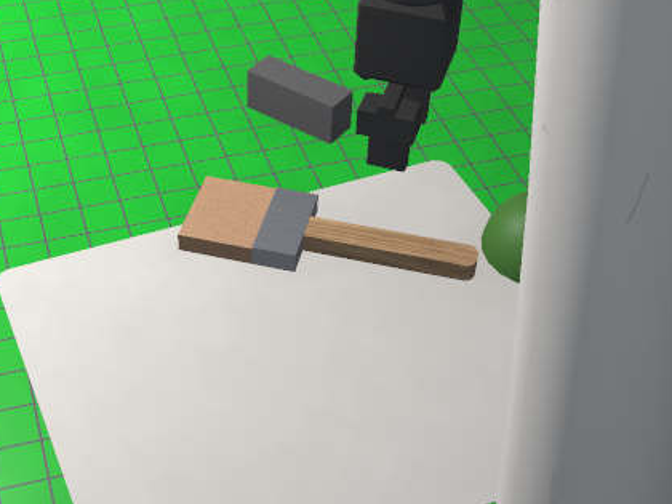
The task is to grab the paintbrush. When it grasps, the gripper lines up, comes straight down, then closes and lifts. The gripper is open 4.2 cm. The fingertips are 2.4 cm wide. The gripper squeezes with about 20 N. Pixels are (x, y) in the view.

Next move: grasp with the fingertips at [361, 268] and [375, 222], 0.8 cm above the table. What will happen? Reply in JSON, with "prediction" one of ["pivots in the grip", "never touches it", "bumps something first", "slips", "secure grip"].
{"prediction": "secure grip"}
